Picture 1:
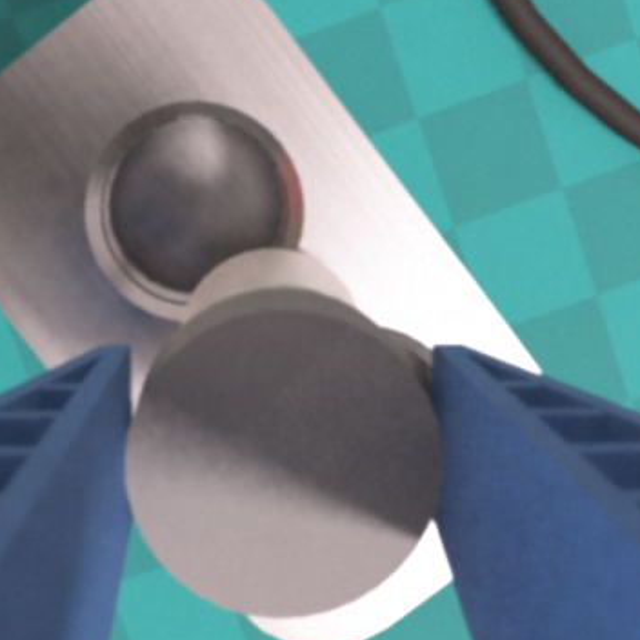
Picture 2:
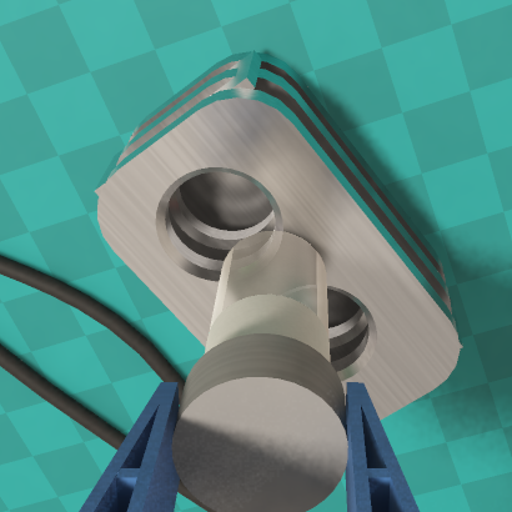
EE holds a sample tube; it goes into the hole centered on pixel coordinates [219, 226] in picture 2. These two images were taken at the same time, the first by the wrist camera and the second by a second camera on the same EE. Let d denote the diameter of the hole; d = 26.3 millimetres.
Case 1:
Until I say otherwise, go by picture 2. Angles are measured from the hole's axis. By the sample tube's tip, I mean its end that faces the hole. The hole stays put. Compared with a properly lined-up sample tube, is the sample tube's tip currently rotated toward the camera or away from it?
The tip is rotated 3.4° away from the camera.
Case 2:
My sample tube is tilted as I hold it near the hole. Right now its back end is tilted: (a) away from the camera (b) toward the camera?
b
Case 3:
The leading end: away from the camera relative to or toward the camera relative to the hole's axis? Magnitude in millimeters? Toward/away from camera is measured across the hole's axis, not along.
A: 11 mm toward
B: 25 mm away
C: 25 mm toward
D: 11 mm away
D
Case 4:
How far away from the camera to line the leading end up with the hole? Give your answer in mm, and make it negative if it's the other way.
-11
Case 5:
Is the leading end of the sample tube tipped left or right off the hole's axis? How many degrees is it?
Left, 0.6°
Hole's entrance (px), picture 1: [362, 430]
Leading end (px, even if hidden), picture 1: [271, 339]
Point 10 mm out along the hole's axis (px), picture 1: [369, 444]
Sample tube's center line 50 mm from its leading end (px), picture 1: [279, 423]
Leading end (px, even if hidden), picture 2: [274, 277]
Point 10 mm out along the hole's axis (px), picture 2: [214, 245]
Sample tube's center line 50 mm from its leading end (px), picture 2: [264, 392]
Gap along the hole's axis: 1 mm
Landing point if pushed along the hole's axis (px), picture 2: [274, 275]
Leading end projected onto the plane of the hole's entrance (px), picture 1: [271, 338]
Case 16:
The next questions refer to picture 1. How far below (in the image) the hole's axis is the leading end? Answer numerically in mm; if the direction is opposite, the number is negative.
-13
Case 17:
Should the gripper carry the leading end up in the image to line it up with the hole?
No
